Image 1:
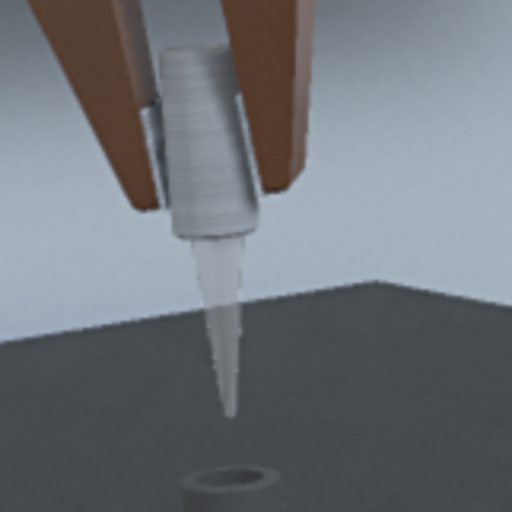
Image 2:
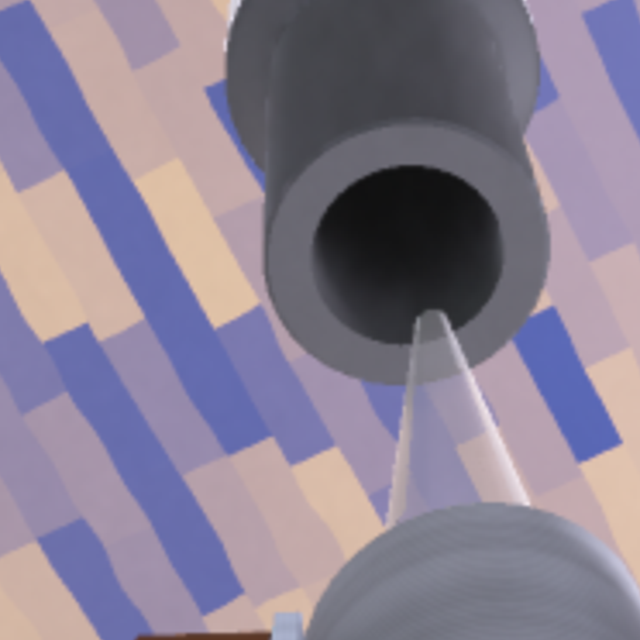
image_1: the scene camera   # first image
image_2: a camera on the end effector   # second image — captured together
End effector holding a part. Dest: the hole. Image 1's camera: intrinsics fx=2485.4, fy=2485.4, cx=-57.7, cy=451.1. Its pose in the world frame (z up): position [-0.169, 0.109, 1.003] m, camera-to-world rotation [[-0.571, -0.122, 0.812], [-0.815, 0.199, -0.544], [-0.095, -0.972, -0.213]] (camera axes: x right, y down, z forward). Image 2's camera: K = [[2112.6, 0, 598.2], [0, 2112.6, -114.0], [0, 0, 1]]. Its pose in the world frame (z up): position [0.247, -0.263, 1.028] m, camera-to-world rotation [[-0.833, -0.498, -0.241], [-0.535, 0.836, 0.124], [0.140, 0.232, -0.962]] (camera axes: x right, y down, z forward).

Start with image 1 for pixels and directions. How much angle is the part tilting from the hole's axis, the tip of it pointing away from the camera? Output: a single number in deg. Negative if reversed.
0

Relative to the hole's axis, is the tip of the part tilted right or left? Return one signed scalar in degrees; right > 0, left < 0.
0

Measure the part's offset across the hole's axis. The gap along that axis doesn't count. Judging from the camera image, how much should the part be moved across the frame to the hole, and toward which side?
1 mm toward the left

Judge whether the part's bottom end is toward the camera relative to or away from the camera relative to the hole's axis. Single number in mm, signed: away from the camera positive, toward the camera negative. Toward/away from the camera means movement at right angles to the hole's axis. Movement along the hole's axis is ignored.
0

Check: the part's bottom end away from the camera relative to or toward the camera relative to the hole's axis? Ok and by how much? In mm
0 mm

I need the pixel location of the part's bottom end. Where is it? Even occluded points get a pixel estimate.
(230, 416)

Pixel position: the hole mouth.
(229, 477)

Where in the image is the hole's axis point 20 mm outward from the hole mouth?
(223, 381)

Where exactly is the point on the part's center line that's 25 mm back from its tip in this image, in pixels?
(221, 294)

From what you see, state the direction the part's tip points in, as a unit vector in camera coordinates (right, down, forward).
[0.10, 0.97, 0.22]

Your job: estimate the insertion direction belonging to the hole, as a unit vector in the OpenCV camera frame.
[0.09, 0.97, 0.21]

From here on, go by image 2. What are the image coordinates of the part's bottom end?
(431, 324)

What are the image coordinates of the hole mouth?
(408, 255)

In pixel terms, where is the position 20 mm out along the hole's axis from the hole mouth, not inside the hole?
(424, 381)

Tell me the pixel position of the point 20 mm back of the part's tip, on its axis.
(452, 474)

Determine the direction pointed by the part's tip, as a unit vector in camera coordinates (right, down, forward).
[-0.14, -0.24, 0.96]

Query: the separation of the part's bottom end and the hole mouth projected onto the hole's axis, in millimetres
13

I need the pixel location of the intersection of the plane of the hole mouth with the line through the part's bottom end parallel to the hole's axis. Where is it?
(420, 249)

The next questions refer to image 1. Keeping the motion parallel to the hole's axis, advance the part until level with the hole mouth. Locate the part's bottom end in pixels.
(234, 477)
